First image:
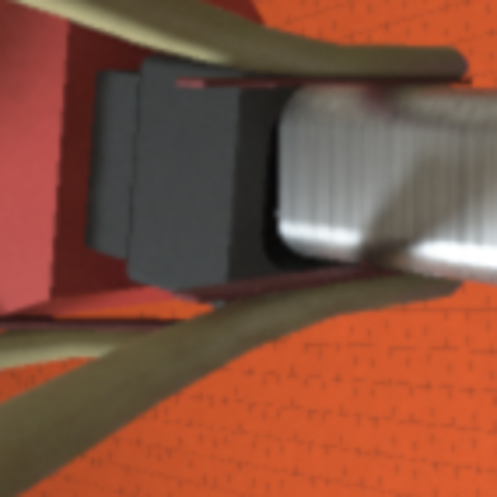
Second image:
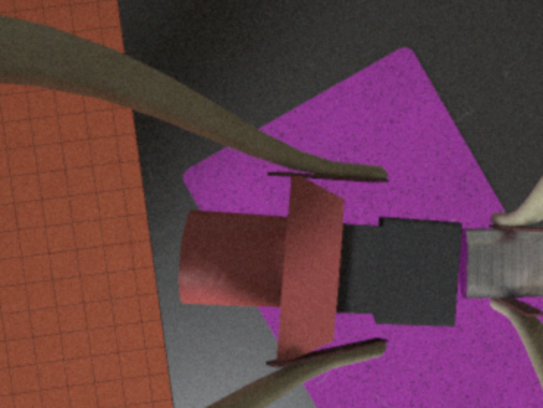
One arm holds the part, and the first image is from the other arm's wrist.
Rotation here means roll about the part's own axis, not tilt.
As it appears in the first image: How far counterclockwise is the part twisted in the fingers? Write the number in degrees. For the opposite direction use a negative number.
0

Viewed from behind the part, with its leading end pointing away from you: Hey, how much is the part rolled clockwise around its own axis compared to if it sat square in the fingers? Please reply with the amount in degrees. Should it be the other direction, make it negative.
0

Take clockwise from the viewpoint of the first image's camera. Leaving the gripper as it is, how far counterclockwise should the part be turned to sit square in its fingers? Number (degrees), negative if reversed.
0
